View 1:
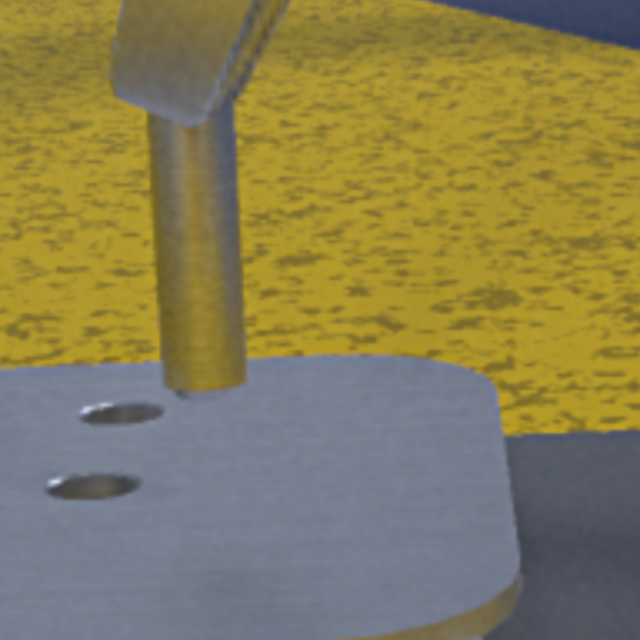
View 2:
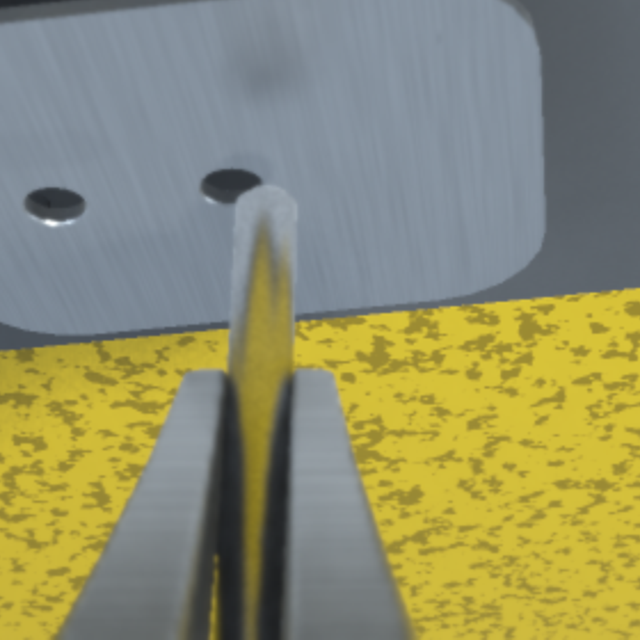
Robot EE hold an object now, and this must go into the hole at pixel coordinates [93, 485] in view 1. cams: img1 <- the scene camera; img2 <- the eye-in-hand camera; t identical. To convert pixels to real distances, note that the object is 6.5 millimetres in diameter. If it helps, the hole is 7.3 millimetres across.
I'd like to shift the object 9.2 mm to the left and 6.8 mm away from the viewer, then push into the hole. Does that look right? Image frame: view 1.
Yes. It's already straight, so go ahead.
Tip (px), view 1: (206, 394)
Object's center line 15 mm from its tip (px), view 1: (195, 196)
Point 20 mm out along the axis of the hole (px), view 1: (73, 235)
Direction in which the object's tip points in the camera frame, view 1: [0.04, 0.96, 0.28]
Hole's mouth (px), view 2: (231, 188)
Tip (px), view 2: (266, 197)
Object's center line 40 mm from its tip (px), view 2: (252, 580)
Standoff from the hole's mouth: 8.6 mm
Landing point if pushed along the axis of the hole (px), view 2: (266, 132)
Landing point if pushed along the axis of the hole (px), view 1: (213, 503)
